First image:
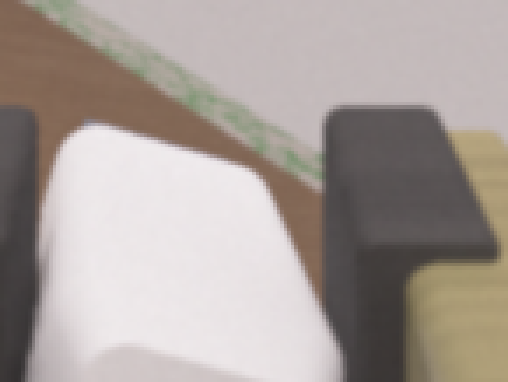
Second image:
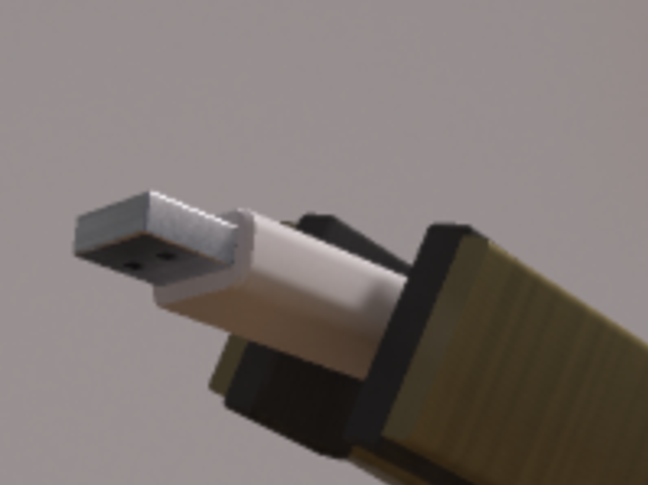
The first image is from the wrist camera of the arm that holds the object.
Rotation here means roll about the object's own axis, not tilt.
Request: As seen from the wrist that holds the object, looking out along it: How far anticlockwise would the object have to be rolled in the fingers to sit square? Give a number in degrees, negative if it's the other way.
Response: 16
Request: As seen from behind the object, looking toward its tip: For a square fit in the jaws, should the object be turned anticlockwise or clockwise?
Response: Anticlockwise
